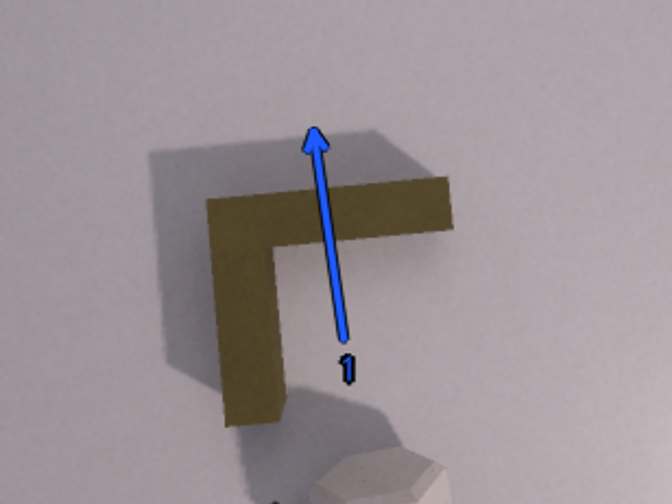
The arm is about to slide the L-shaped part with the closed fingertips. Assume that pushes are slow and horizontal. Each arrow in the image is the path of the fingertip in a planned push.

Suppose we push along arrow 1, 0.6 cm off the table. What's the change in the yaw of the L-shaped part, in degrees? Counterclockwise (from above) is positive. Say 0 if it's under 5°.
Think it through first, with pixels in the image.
The push goes from (343, 339) to (313, 131).
In the image, it goes mostly up.
The center of mass is at (297, 260).
The push's line passes right of the center of mass.
Pushing up, right of the center of mass, turns it counterclockwise.
Answer: 30
